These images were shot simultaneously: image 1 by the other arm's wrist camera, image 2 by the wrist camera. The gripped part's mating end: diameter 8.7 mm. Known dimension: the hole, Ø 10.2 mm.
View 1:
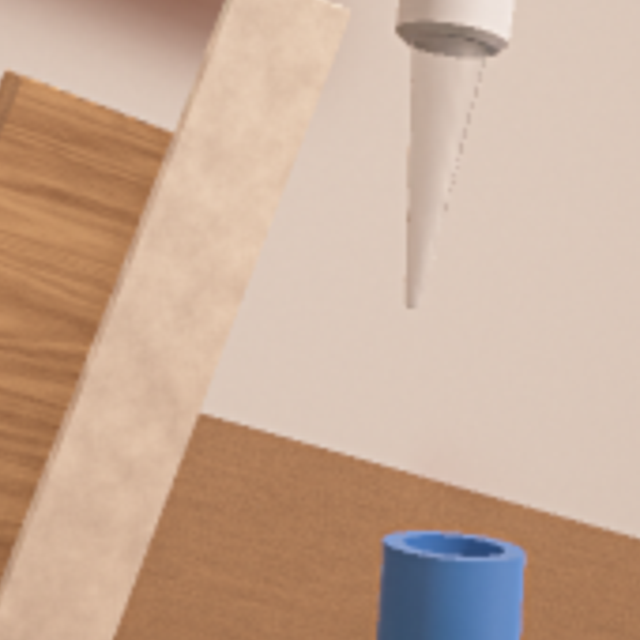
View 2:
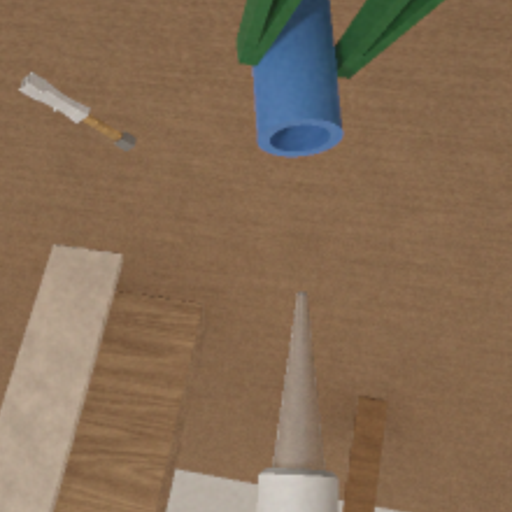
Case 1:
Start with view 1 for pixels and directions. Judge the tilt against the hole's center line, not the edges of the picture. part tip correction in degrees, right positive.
4
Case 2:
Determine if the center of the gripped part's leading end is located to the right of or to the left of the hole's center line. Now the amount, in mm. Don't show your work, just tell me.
Left, 5.9 mm
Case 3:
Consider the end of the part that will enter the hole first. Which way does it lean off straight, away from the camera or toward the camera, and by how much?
Toward the camera, 4°
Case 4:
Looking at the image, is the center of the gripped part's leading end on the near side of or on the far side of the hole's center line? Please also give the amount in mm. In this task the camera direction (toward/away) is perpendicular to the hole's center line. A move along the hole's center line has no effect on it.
Far side, 12.2 mm
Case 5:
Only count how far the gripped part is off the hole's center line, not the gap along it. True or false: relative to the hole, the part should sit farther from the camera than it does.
False
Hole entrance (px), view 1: (453, 545)
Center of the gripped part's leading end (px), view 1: (412, 307)
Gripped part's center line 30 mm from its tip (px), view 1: (449, 47)
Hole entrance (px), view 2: (300, 138)
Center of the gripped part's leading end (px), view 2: (302, 293)
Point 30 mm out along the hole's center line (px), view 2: (314, 314)
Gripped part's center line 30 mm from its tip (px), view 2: (298, 469)
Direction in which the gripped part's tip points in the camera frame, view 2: [0.05, -0.97, 0.25]
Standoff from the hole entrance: 22.9 mm
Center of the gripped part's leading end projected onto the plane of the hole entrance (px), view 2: (292, 171)
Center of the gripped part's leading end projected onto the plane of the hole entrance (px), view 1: (398, 519)
